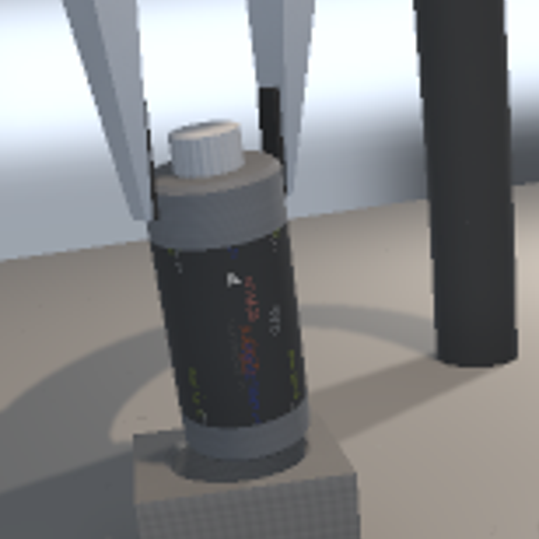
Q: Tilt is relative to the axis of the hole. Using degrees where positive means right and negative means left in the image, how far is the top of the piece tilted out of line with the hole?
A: -3°
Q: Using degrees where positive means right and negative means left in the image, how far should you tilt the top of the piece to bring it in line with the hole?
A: 3°
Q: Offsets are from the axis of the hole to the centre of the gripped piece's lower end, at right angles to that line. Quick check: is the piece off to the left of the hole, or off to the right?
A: It's off to the right.
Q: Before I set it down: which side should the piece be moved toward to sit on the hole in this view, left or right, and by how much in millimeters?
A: Left, 4.7 millimeters
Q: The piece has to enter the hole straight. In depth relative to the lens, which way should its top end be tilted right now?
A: Away from the lens
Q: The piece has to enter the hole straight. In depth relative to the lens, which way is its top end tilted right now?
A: Toward the lens
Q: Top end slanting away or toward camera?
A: toward
